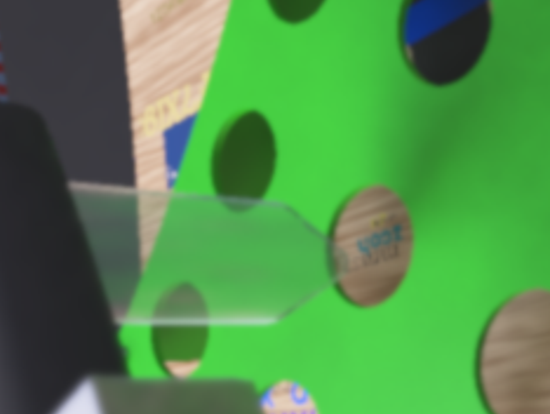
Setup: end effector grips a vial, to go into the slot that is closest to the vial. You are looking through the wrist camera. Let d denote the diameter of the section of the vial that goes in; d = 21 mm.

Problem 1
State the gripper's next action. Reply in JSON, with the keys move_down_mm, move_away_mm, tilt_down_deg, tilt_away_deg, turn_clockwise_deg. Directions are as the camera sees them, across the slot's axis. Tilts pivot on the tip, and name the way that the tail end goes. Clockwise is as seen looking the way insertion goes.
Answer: {"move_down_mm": -3.6, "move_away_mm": 3.0, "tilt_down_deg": 0, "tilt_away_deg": 0, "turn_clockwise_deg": 0}
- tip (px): x=339, y=264
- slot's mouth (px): x=367, y=245
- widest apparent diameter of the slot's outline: 125 px
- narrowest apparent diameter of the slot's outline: 87 px
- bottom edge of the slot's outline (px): x=362, y=307
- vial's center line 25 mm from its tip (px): x=243, y=261
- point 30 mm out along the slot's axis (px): x=260, y=241
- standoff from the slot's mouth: 11 mm
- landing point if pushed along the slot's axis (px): x=377, y=264
